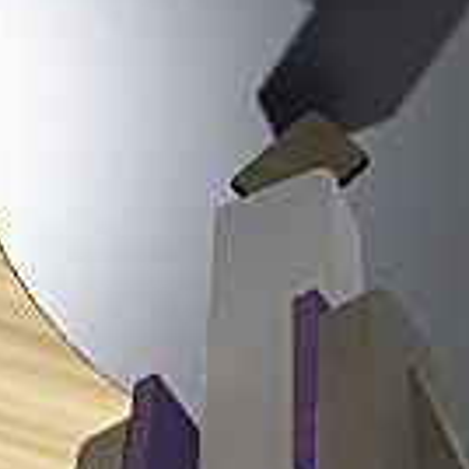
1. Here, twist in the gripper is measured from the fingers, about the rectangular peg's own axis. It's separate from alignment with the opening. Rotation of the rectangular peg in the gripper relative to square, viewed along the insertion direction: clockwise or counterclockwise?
Clockwise
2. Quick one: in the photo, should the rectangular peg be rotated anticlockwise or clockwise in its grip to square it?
It should be rotated anticlockwise in its grip.
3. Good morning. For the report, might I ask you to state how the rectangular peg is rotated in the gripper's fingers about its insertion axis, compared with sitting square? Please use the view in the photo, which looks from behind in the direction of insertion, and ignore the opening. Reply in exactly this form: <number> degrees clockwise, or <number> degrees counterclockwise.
7.6 degrees clockwise
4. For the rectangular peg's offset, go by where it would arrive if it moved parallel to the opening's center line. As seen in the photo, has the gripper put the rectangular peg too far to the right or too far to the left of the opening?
It has put it too far to the left.
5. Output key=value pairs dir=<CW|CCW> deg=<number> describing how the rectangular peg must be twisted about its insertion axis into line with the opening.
dir=CCW deg=20.8
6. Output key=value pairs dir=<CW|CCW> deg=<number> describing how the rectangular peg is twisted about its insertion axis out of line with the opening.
dir=CW deg=20.8
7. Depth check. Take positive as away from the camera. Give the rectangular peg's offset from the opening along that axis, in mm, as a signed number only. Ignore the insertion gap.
-1.1
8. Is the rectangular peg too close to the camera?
Yes.
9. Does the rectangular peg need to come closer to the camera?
No.
